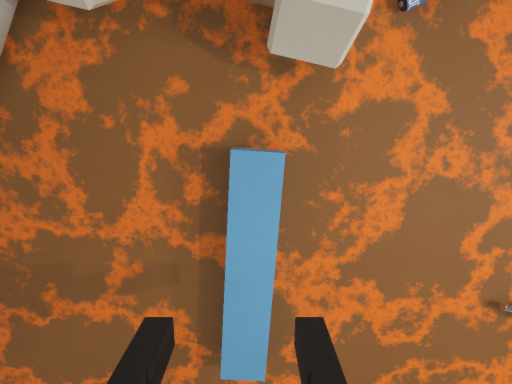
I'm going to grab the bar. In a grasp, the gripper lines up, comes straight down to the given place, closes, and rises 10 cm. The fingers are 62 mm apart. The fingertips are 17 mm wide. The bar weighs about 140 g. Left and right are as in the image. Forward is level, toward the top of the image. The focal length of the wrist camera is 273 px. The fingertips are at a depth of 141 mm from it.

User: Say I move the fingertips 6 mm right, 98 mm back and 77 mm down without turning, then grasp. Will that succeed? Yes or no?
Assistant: Yes

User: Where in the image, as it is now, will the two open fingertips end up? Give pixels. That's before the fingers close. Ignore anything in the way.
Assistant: (213, 362) and (284, 362)

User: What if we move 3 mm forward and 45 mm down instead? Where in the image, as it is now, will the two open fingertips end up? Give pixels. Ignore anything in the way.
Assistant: (193, 278) and (285, 278)

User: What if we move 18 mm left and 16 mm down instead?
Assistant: (150, 310) and (259, 310)

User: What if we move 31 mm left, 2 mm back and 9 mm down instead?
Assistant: (121, 321) and (235, 321)

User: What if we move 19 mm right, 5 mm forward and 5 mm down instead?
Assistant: (212, 315) and (329, 315)

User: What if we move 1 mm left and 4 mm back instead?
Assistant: (173, 337) and (292, 337)

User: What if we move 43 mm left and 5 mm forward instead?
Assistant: (88, 321) and (210, 321)

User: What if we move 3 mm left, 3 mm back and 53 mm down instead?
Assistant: (191, 280) and (279, 280)

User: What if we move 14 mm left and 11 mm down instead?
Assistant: (153, 316) and (265, 316)
